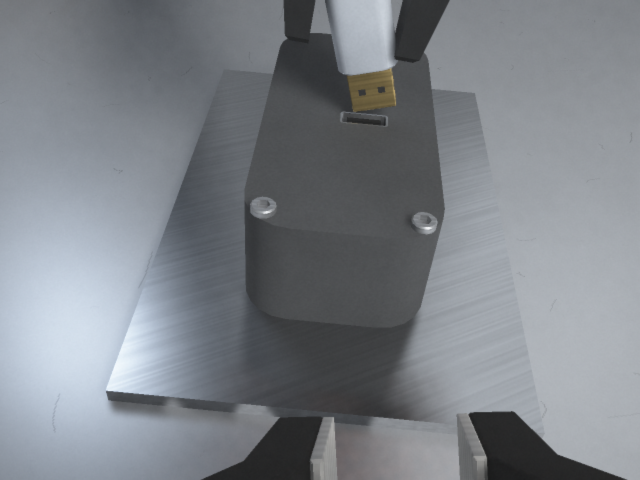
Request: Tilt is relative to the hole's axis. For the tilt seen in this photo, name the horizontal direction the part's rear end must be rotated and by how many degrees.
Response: Right, 15.3°
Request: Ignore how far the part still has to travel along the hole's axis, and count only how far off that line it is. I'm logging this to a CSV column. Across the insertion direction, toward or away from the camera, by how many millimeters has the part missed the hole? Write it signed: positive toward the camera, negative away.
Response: -2
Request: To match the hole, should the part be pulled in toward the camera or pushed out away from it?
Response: Pulled in
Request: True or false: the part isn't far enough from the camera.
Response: False
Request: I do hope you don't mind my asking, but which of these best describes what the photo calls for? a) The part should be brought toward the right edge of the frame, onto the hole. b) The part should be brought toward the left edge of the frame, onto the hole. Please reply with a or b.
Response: b
